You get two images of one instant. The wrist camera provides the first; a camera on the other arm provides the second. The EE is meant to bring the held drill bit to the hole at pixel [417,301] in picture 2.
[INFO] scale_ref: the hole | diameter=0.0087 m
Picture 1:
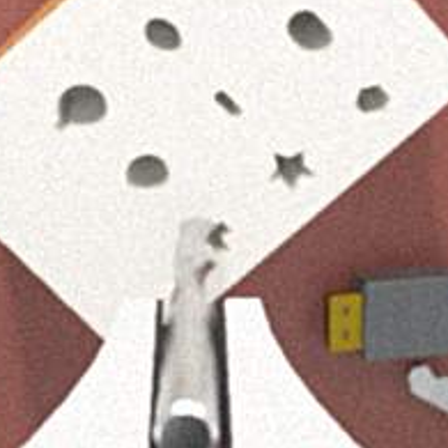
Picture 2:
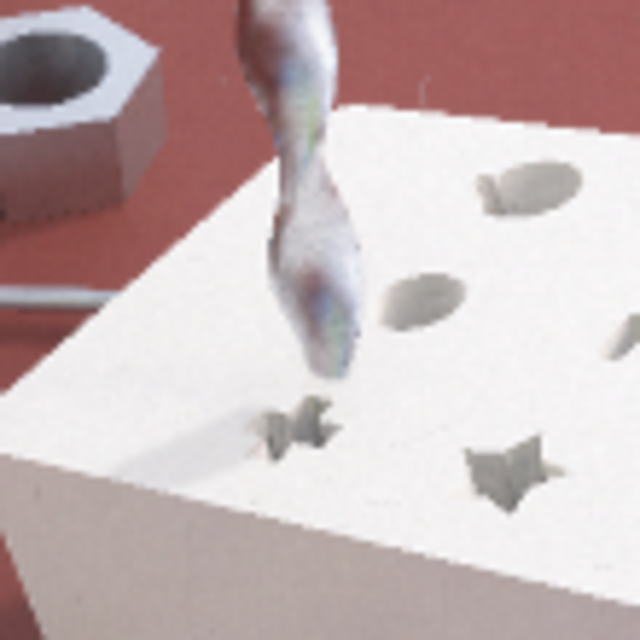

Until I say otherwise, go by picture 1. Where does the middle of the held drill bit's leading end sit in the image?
[196, 226]
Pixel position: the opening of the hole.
[147, 174]
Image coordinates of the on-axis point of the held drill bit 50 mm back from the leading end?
[190, 350]
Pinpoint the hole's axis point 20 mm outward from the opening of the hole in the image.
[148, 226]
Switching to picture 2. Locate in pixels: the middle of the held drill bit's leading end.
[327, 362]
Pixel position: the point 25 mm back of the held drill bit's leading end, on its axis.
[289, 75]
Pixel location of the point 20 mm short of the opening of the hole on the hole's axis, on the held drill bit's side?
[361, 99]
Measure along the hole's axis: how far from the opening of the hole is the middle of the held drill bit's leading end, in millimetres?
3 mm
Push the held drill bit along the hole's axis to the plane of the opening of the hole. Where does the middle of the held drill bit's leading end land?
[336, 391]
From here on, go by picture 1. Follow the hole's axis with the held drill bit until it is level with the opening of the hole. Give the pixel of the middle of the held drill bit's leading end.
[195, 218]
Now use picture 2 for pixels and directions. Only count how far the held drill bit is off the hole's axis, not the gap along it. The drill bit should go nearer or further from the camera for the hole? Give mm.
Further, 10 mm.
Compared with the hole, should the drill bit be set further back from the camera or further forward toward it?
Further back
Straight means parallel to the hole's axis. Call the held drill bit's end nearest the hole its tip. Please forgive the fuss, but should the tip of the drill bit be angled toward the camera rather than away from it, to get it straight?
No
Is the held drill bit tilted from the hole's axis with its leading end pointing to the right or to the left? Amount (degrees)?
left, 8°
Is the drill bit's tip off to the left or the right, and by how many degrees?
The left, 8°
